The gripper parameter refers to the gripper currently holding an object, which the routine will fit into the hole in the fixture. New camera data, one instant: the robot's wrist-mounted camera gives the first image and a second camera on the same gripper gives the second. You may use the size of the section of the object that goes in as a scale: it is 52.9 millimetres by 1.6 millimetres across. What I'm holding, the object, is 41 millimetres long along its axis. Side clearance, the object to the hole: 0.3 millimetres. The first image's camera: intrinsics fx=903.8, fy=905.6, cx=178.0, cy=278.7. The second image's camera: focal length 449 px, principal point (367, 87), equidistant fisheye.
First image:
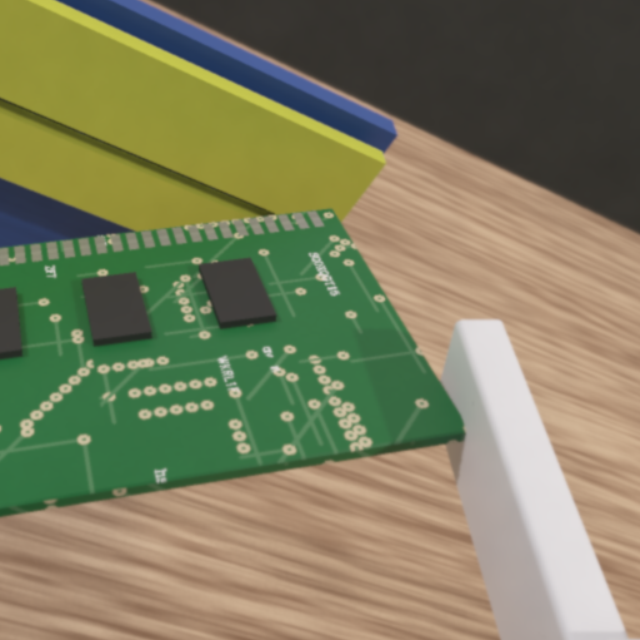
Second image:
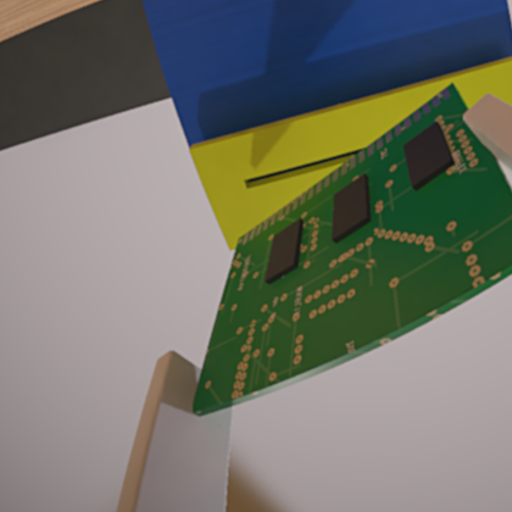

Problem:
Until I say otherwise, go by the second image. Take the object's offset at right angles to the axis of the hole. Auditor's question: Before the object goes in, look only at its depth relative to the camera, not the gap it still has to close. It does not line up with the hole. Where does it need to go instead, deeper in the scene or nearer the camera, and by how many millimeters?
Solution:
Deeper in the scene, 3.0 mm
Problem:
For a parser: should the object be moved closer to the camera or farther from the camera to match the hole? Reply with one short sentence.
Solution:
It should be moved farther from the camera.
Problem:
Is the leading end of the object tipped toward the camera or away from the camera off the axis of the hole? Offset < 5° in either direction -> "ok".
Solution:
Toward
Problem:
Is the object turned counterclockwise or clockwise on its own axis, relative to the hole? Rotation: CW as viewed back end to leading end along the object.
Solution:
Counterclockwise
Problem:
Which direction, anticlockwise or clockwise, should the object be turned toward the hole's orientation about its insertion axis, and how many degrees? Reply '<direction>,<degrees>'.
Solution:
clockwise,27
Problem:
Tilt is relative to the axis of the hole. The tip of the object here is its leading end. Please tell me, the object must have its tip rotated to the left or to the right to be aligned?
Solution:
To the left.
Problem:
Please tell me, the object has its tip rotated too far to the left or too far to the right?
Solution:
Too far to the right.
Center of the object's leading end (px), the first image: (133, 236)
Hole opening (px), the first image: (99, 147)
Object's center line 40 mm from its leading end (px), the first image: (200, 473)
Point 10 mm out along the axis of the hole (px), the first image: (94, 189)
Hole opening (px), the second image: (366, 151)
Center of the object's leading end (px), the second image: (337, 172)
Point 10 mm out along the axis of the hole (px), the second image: (373, 170)
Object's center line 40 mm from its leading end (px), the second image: (329, 360)
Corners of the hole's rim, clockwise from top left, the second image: (244, 179), (481, 112), (482, 122), (247, 188)
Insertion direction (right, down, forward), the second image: [-0.15, -0.21, 0.97]
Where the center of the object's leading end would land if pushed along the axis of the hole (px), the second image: (331, 149)
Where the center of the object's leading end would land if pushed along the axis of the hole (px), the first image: (137, 180)
